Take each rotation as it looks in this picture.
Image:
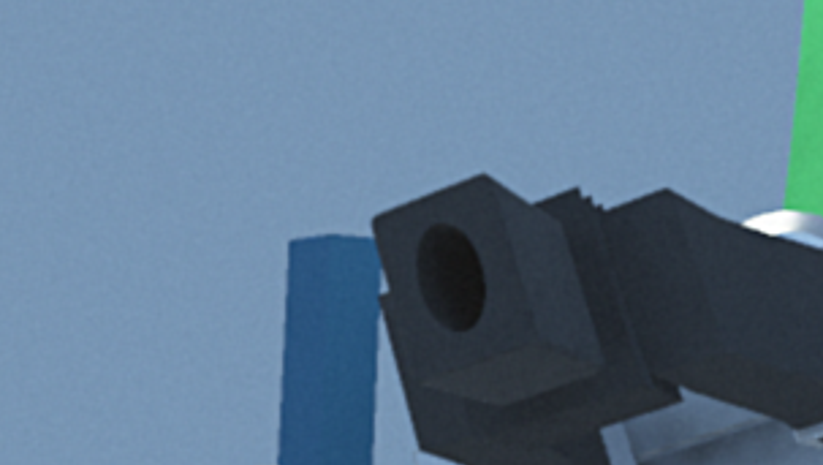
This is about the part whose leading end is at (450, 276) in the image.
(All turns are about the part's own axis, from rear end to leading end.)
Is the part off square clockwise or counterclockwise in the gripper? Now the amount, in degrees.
0.0 degrees
